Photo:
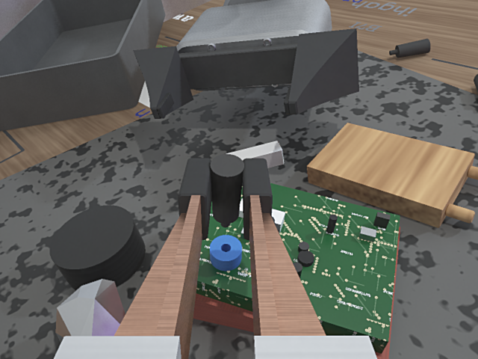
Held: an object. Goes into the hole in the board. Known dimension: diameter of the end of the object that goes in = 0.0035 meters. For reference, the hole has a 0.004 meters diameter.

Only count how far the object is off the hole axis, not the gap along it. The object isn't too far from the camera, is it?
No, it isn't.
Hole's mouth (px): [225, 247]
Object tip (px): [225, 224]
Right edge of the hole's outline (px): [231, 247]
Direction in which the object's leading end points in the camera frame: [-0.04, 0.72, 0.69]
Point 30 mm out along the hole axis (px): [226, 193]
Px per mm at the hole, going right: 2.6
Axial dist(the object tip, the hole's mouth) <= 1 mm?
No
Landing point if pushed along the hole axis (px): [225, 255]
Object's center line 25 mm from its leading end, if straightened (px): [225, 171]
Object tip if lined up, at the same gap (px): [226, 215]
